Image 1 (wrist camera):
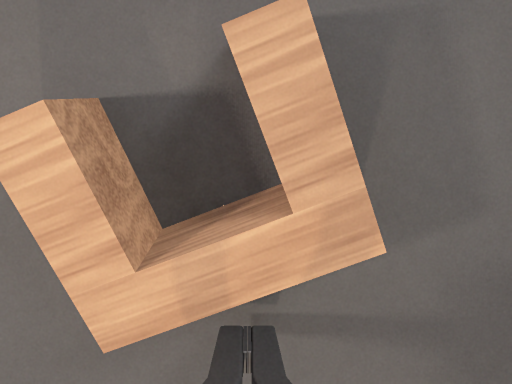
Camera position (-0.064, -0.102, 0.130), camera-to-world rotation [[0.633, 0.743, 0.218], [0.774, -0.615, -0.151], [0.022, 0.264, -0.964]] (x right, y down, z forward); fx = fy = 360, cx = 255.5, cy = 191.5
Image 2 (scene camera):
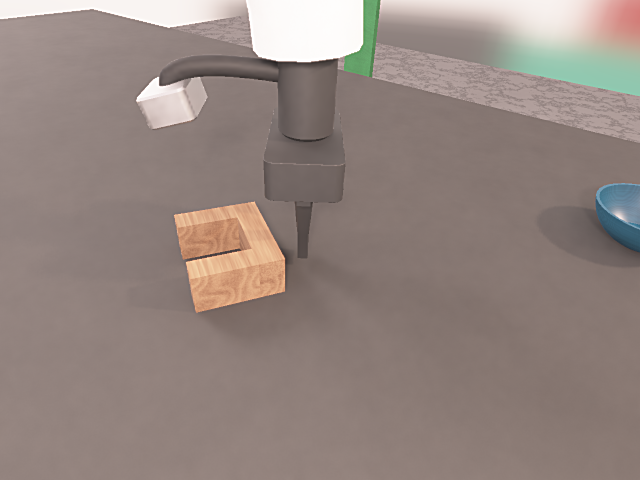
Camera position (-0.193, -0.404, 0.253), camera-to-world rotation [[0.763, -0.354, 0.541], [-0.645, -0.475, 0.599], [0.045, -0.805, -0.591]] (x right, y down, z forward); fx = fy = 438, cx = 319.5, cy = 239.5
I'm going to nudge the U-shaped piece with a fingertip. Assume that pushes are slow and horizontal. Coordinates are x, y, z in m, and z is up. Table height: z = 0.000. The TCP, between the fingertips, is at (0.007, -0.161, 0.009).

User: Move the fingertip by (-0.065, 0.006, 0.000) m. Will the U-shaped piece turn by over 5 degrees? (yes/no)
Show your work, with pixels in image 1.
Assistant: The push goes from (247, 335) to (142, 203).
In image 1, it goes mostly up.
The center of mass is at (207, 198). Projected to the push's height, it's at (209, 191).
The push's line passes left of the center of mass.
Pushing up, left of the center of mass, turns it clockwise.
Answer: yes

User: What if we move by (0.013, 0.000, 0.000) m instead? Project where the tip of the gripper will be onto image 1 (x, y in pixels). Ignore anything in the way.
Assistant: (267, 356)

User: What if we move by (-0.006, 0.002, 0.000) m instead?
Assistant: (241, 322)

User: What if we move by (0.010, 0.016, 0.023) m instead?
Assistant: (302, 373)
